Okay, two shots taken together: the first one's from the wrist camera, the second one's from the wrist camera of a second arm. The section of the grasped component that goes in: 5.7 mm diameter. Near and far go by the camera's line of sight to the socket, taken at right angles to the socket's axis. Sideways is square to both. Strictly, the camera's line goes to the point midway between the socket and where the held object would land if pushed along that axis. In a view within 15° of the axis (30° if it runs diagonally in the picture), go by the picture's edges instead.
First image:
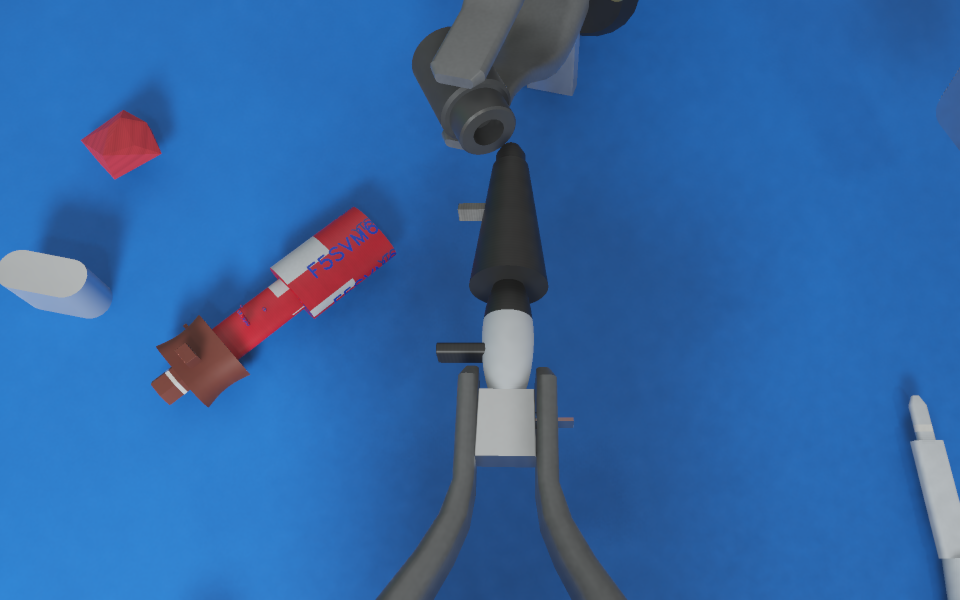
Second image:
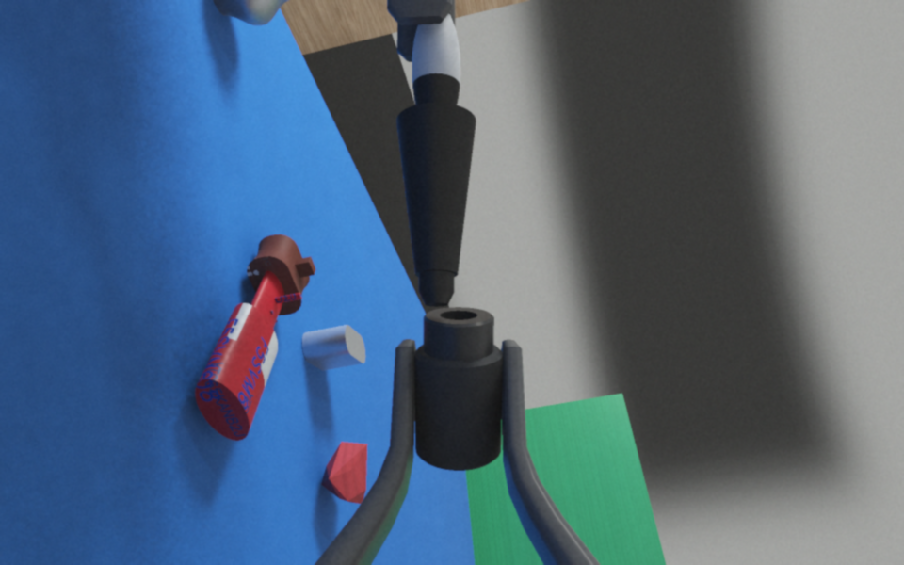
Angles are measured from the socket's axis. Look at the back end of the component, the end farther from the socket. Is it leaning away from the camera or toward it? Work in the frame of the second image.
Away
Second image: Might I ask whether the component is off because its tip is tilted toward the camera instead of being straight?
Yes
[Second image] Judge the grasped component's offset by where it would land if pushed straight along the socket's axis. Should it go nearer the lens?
No
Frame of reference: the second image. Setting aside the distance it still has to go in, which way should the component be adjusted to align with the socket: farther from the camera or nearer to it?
Farther
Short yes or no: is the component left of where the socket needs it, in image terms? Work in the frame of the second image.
Yes
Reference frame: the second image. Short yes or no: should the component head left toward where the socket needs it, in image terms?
No
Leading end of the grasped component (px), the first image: (510, 148)
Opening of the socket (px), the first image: (488, 132)
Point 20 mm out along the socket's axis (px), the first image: (532, 207)
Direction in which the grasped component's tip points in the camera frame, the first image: [0.04, -0.86, 0.51]
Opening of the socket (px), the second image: (458, 315)
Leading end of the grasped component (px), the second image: (436, 304)
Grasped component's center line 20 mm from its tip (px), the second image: (436, 184)
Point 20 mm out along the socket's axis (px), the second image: (459, 191)
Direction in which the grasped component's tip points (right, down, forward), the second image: [0.01, 0.98, -0.22]
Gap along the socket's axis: 2.5 mm
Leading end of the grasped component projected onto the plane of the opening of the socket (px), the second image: (436, 320)
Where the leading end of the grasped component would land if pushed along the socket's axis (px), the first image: (505, 140)
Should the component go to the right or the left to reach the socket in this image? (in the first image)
The left
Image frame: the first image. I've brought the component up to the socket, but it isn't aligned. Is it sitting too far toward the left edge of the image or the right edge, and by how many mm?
The right edge, 2.0 mm
